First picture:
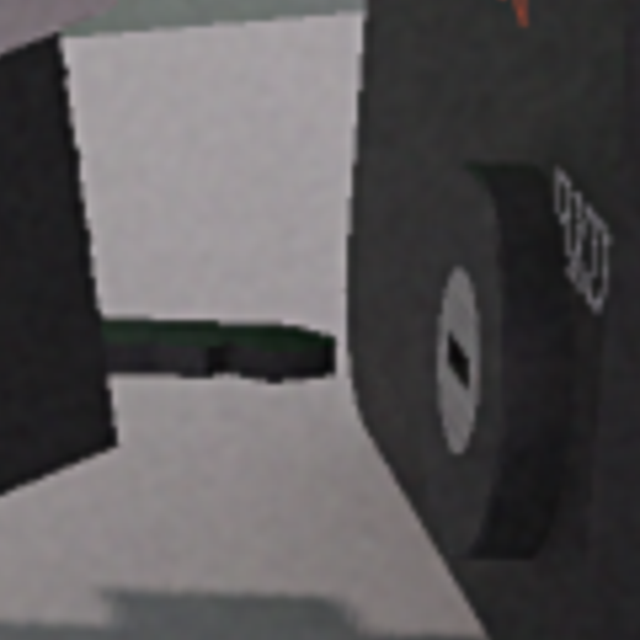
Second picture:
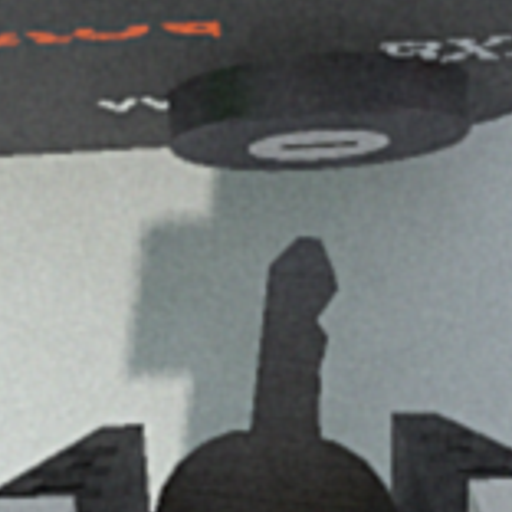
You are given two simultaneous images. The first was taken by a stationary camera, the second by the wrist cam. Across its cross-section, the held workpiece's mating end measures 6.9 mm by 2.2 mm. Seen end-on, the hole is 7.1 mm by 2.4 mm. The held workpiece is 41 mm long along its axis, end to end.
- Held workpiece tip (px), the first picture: [335, 356]
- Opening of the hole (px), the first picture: [458, 361]
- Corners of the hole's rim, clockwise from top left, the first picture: [449, 328], [470, 360], [468, 393], [447, 361]
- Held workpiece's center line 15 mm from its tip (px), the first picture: [117, 347]
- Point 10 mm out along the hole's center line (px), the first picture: [317, 362]
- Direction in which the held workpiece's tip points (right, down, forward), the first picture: [0.98, 0.06, 0.19]
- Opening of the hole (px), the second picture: [318, 145]
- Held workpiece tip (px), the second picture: [309, 238]
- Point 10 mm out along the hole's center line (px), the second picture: [322, 254]
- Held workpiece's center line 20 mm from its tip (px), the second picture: [284, 452]
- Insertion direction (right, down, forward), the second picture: [-0.04, -1.00, -0.06]
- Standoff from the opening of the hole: 8.5 mm
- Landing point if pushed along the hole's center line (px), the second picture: [305, 145]
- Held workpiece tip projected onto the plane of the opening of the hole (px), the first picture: [455, 355]

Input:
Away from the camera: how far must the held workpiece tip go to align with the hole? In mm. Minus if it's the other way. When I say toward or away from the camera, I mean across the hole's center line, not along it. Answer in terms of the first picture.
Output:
-1.1

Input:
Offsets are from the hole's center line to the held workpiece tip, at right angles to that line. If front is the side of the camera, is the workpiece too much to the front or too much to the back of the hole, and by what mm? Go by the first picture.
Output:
Too much to the back, 1.1 mm.

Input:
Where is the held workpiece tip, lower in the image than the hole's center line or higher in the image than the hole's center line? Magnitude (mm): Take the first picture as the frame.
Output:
Higher, 0.4 mm

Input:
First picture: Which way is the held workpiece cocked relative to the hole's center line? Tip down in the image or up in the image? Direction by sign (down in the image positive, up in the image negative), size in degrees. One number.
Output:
2.8

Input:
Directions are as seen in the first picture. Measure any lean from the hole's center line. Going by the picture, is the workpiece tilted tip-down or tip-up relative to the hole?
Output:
tip-down

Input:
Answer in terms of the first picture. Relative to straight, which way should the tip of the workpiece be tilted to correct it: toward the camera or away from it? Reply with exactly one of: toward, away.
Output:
away

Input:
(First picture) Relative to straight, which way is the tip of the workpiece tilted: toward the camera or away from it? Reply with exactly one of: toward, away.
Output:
toward
